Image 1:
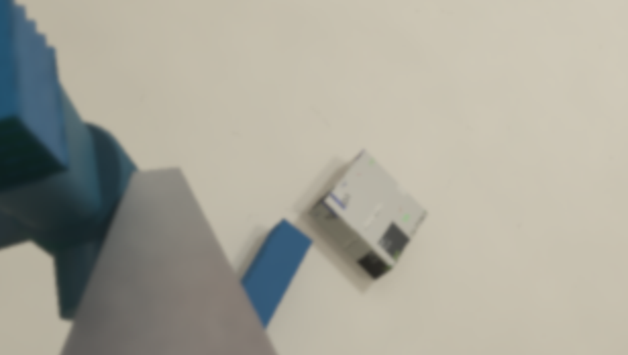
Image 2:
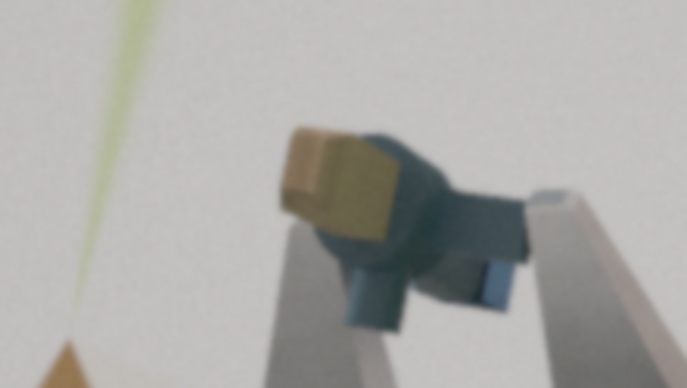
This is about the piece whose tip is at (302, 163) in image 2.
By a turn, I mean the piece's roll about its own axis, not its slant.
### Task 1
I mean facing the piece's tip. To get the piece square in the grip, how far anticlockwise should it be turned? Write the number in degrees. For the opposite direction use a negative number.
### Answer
11
